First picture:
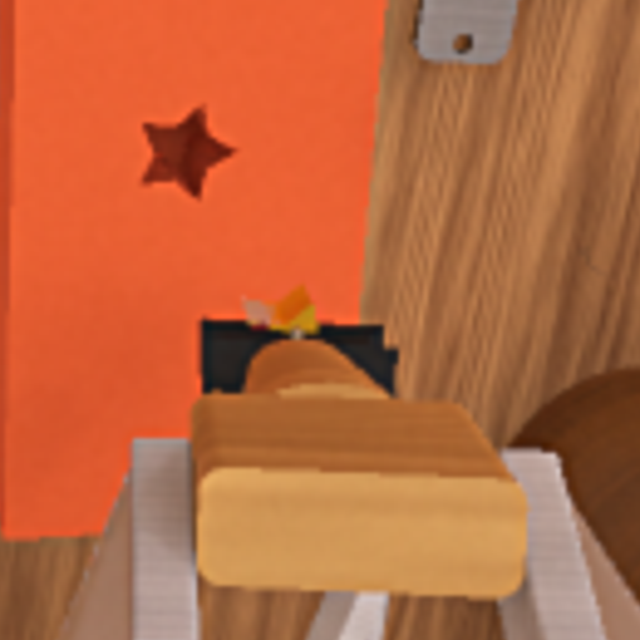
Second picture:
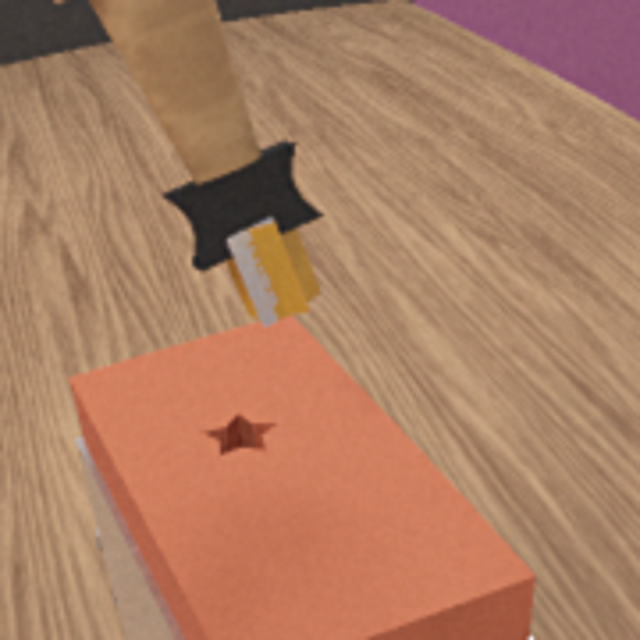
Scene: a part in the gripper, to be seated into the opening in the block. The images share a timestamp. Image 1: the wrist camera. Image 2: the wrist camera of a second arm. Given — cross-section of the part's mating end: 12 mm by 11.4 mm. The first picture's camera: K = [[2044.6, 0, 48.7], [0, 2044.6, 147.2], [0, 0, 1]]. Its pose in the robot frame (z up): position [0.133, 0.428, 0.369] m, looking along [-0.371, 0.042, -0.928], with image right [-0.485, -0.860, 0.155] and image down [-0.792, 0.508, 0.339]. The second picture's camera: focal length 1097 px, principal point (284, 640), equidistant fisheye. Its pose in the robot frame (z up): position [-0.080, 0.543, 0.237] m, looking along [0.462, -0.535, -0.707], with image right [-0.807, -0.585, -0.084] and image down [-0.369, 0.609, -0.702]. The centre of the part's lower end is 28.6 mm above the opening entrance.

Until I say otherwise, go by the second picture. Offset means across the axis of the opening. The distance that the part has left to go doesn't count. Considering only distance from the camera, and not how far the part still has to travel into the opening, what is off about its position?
It is too close to the camera

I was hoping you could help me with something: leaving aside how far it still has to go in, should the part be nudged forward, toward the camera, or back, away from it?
back

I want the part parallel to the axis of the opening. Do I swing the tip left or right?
Left

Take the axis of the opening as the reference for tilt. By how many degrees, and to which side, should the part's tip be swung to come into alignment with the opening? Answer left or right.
15.4 degrees, left

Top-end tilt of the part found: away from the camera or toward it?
The top end is tilted 10.0° away from the camera.
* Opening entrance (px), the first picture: (184, 153)
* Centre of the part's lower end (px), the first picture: (283, 330)
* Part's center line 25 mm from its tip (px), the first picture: (300, 374)
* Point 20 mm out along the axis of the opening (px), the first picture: (220, 210)
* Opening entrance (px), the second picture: (240, 434)
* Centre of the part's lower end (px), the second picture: (286, 309)
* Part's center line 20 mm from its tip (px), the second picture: (237, 192)
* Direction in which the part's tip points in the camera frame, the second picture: [0.36, 0.75, 0.55]
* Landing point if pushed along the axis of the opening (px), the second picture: (300, 459)
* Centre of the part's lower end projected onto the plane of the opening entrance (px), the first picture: (226, 238)

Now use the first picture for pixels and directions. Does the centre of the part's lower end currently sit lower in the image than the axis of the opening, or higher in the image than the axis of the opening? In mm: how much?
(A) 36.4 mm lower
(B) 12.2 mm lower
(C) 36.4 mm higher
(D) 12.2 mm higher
B

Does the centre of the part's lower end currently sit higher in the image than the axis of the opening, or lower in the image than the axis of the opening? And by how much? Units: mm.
Lower, 12.2 mm

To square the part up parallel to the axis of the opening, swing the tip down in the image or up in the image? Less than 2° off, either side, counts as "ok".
Up

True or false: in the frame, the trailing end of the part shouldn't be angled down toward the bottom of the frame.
False
